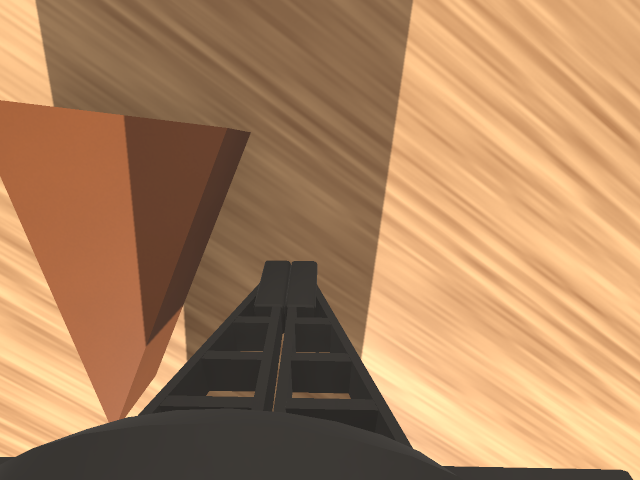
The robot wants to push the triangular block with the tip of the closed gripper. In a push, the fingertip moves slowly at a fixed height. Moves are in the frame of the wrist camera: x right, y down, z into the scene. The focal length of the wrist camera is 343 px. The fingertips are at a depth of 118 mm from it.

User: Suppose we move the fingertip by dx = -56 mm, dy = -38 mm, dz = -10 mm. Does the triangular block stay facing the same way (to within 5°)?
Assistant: No
